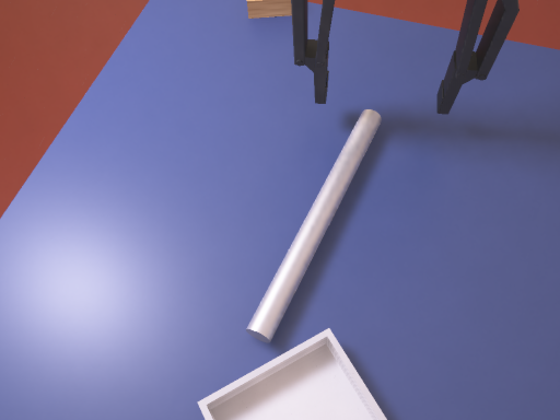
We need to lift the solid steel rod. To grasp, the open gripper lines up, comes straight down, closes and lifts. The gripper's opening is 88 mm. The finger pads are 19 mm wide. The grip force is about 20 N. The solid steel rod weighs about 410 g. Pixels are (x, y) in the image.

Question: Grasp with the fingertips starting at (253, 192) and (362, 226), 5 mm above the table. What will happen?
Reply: It's held firmly, and lifts cleanly.
